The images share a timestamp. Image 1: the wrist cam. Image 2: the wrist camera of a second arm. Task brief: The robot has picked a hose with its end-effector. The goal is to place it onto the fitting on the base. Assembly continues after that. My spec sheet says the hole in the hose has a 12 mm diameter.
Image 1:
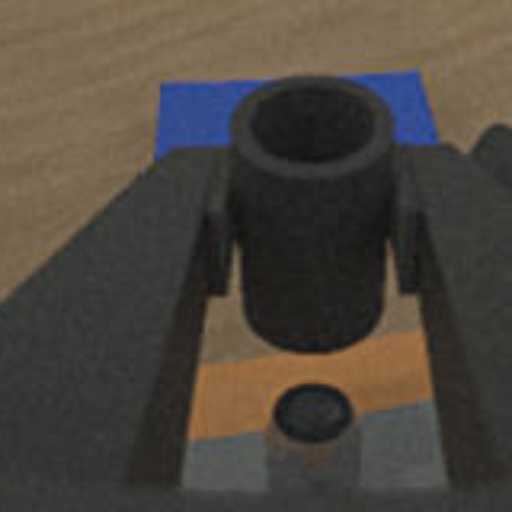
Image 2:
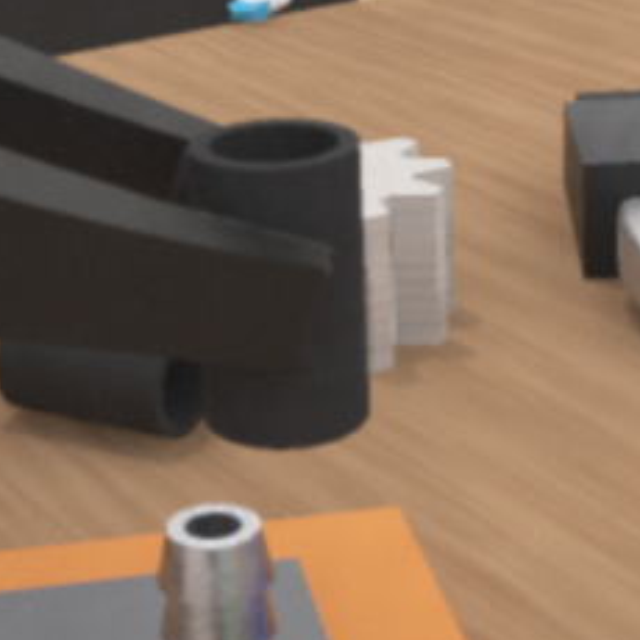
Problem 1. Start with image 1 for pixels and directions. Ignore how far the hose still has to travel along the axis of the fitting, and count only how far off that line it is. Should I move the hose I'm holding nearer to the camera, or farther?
I should move it nearer.
